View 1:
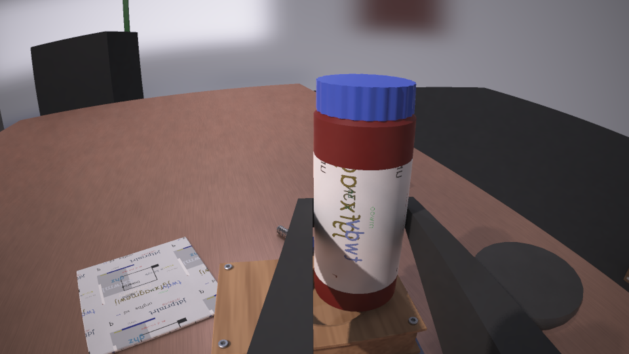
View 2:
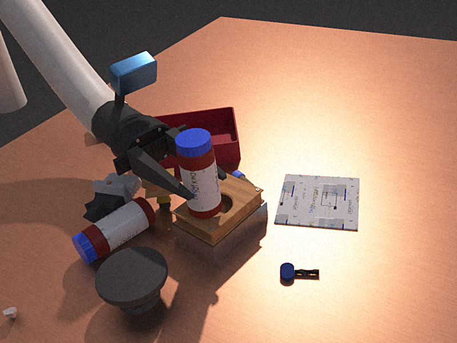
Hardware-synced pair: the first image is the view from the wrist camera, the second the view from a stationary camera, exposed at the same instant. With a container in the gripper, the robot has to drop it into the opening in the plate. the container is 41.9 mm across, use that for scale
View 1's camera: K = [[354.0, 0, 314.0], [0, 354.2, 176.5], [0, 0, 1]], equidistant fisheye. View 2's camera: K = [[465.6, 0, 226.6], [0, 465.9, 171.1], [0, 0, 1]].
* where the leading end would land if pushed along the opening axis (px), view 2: (205, 210)
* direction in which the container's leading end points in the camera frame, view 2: [0.11, 0.80, 0.59]
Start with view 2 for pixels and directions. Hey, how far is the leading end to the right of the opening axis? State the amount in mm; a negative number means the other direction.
-12.2
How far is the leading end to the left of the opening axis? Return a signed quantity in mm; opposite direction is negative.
+12.2
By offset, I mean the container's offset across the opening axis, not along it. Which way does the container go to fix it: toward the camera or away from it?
Away from the camera, 8.7 mm.
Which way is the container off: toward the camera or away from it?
Toward the camera, 8.7 mm.
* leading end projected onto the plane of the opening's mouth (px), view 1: (354, 290)
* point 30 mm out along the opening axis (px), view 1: (326, 245)
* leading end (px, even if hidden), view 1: (354, 286)
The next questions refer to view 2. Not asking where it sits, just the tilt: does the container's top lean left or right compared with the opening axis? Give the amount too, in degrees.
0°
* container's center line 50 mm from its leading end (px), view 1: (360, 201)
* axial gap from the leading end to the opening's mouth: 2.7 mm
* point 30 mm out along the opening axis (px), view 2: (211, 185)
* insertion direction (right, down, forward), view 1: [0.01, 0.92, 0.40]
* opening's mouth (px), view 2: (214, 204)
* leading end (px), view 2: (205, 208)
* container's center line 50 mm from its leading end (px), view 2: (199, 176)
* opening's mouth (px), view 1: (326, 292)
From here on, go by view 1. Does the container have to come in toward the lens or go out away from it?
in
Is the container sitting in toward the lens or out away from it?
out
